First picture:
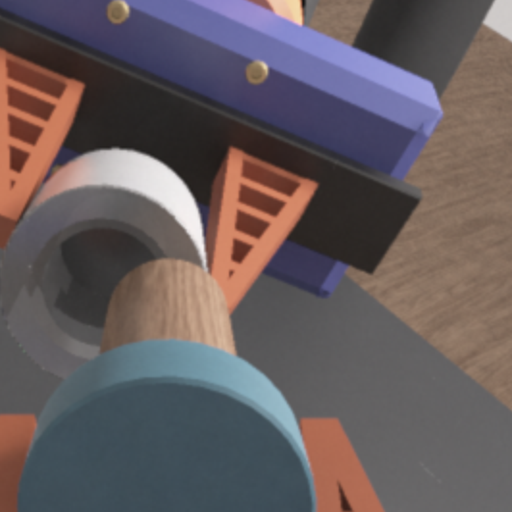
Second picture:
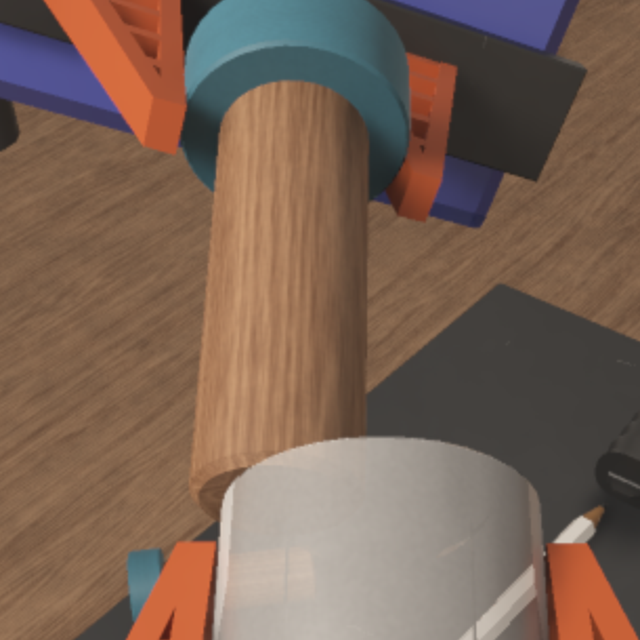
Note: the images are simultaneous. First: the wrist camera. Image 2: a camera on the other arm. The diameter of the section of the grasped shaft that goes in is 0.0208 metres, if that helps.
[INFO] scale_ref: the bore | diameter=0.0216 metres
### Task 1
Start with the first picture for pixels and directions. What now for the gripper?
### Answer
Move the grasped shaft 11.8 mm to the left and 2.6 mm nearer to the camera. Then slide it straight in.
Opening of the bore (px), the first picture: (102,292)
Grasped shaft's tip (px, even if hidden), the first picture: (167,316)
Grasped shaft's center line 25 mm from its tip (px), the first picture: (166,369)
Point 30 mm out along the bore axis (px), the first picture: (87,353)
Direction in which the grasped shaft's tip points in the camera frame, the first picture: [0.07, -0.44, 0.89]
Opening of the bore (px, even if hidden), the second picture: (379,514)
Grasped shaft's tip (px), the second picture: (276,503)
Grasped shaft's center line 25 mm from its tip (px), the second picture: (285,326)
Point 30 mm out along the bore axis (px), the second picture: (380,303)
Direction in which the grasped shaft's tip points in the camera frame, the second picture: [-0.03, 0.92, -0.39]
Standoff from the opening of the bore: 1.1 mm
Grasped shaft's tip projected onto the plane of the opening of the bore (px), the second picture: (276,511)
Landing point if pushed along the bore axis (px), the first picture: (167,314)

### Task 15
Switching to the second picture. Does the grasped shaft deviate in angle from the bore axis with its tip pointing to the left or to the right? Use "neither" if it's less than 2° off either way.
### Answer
neither
